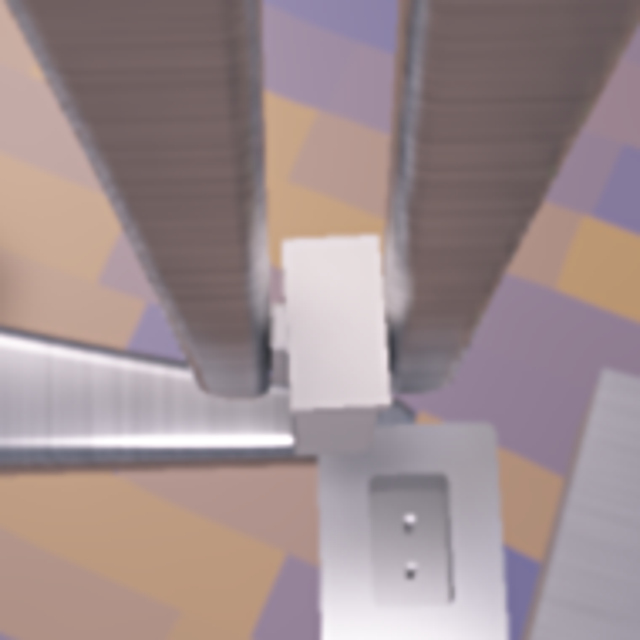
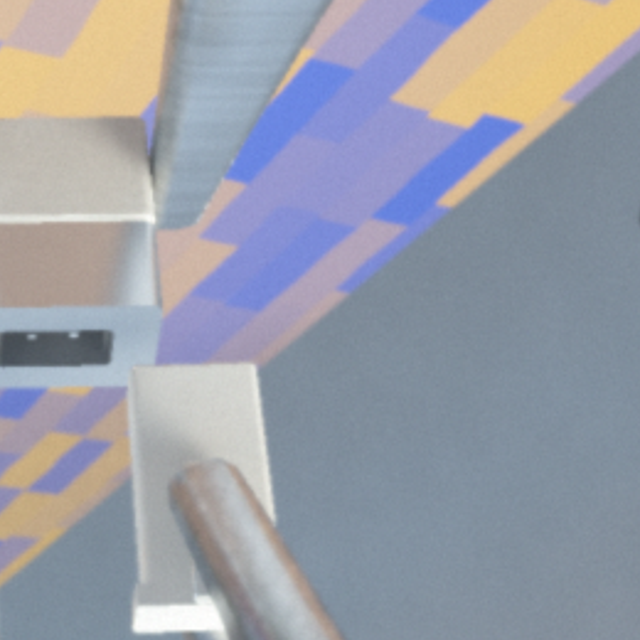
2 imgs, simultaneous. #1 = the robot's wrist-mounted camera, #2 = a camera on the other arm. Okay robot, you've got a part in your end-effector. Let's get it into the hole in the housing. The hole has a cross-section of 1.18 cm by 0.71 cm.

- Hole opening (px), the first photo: (411, 540)
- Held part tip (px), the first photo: (328, 389)
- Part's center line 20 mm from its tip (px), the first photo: (335, 329)
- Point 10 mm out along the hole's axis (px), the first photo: (413, 523)
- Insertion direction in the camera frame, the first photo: [0.02, 0.23, 0.97]
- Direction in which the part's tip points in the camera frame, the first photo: [-0.03, 0.23, 0.97]
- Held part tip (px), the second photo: (189, 378)
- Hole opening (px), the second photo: (53, 349)
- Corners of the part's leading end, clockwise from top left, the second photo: (129, 364), (255, 360), (247, 392), (126, 396)
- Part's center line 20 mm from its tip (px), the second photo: (210, 592)
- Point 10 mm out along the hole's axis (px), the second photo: (56, 440)
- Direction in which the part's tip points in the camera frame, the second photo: [-0.02, -0.85, 0.52]
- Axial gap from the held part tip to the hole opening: 7.2 mm
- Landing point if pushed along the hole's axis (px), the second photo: (182, 311)
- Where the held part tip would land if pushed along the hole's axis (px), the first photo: (330, 406)
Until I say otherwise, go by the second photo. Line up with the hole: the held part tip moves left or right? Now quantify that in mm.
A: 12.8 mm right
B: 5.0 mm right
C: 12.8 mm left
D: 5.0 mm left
C
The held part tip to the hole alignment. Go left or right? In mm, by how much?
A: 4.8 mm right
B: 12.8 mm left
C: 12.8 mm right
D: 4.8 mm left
B
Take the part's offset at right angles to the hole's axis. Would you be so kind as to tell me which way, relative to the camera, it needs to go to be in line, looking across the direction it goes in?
Away from the camera
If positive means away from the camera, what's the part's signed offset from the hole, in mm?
-5.6 mm
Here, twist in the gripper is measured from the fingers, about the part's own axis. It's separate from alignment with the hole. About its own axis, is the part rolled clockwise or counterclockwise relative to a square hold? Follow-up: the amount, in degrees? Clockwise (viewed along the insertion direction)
Counterclockwise, 1.6 degrees
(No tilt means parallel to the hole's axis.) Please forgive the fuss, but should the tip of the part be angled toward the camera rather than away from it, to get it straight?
No
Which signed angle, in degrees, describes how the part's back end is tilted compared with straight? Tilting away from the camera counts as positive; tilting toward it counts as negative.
+2.7°
